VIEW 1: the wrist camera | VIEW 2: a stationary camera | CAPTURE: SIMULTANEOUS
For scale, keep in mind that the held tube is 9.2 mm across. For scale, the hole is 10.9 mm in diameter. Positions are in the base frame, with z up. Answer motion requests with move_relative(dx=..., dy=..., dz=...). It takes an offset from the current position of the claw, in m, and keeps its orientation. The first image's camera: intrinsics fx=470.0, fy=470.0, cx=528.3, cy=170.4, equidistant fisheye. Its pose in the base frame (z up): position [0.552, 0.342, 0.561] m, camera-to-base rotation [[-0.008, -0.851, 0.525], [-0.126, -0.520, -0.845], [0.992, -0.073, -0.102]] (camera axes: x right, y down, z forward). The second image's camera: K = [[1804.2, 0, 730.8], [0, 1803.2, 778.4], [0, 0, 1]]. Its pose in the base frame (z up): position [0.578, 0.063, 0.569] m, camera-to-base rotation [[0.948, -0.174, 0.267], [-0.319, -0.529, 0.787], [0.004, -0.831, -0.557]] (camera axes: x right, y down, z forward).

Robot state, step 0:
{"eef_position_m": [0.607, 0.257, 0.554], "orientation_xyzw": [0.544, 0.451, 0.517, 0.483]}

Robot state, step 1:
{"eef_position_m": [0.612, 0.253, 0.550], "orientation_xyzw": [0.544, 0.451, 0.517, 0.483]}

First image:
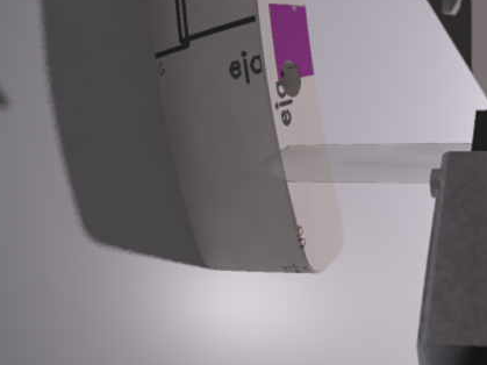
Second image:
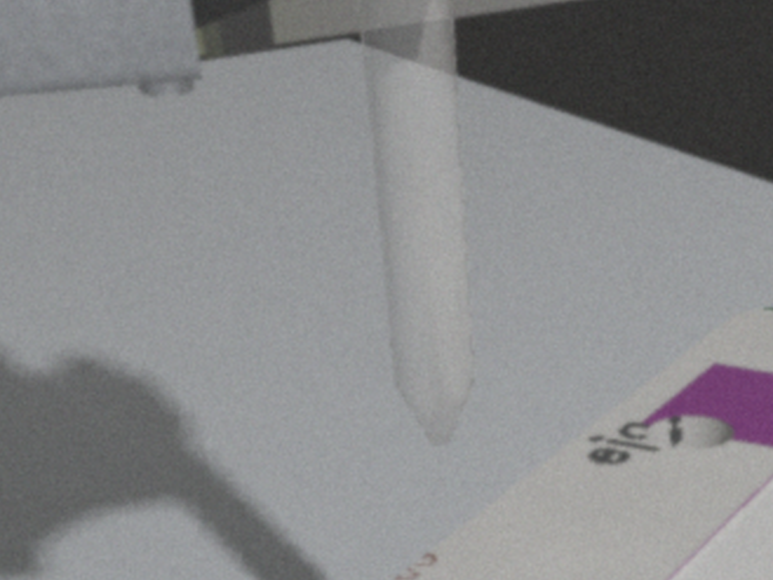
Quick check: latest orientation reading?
[0.544, 0.451, 0.517, 0.483]

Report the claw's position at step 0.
[0.607, 0.257, 0.554]

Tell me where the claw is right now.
[0.612, 0.253, 0.550]

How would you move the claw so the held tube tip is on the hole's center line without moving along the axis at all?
move_relative(dx=0.030, dy=-0.001, dz=0.000)
